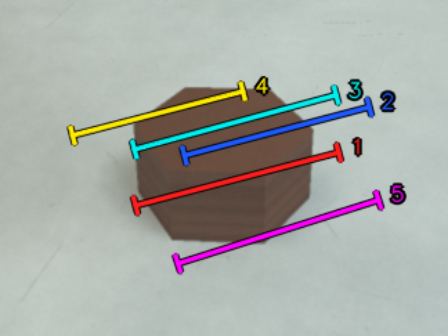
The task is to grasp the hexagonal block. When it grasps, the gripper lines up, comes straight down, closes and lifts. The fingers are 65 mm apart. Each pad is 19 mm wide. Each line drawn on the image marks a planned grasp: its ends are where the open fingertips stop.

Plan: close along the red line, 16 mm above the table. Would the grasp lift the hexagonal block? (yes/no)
yes
